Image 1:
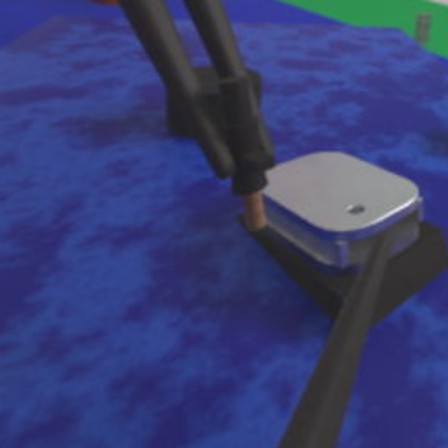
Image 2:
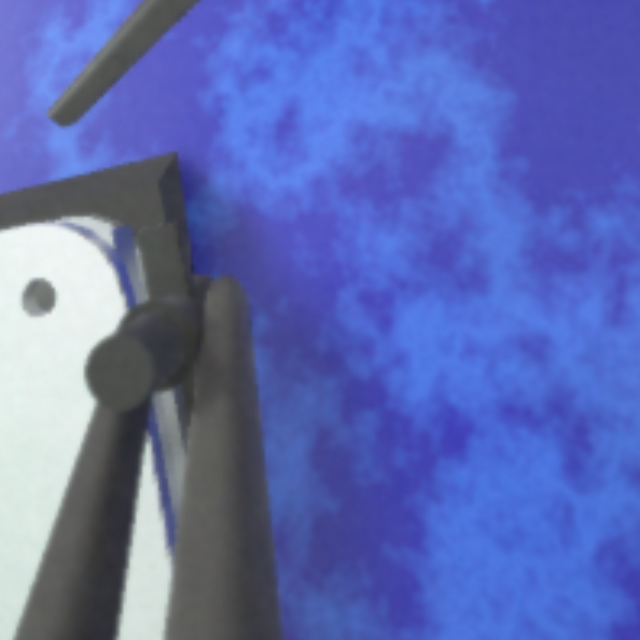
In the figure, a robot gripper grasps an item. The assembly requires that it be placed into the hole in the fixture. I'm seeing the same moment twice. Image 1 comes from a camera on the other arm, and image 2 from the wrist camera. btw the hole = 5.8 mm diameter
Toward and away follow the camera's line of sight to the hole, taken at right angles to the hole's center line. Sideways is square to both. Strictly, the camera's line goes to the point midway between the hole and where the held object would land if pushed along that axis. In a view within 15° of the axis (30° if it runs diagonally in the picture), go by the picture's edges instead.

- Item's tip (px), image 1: [256, 226]
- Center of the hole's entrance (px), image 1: [356, 209]
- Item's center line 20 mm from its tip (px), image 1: [246, 164]
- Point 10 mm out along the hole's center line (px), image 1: [355, 183]
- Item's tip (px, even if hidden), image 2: [221, 297]
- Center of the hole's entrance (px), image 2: [38, 298]
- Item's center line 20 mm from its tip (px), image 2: [185, 323]
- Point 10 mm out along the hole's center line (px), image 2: [7, 308]
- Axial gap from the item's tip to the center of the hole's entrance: 7.2 mm
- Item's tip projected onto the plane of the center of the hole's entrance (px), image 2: [235, 289]
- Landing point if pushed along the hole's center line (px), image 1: [257, 248]
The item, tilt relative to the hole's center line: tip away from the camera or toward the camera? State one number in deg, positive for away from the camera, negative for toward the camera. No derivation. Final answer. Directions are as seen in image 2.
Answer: 4
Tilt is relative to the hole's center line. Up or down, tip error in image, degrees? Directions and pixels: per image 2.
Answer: Up 2°
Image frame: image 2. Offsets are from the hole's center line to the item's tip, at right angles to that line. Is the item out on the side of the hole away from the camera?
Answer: No
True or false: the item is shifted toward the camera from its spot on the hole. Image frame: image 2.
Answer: True
